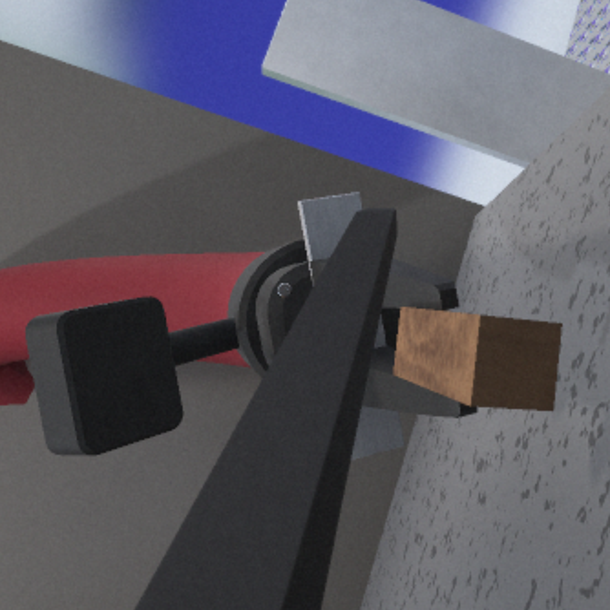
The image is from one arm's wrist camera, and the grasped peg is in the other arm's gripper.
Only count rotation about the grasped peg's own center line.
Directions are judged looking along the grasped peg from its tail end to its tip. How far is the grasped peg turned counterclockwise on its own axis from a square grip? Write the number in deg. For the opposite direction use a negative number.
+17
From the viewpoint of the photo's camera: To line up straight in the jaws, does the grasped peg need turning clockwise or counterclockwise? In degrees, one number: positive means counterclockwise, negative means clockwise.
+17
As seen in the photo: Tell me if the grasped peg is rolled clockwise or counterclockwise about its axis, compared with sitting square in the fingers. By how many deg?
Clockwise, 17°
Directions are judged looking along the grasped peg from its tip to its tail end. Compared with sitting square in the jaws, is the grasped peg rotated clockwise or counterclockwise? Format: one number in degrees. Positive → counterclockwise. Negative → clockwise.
-17
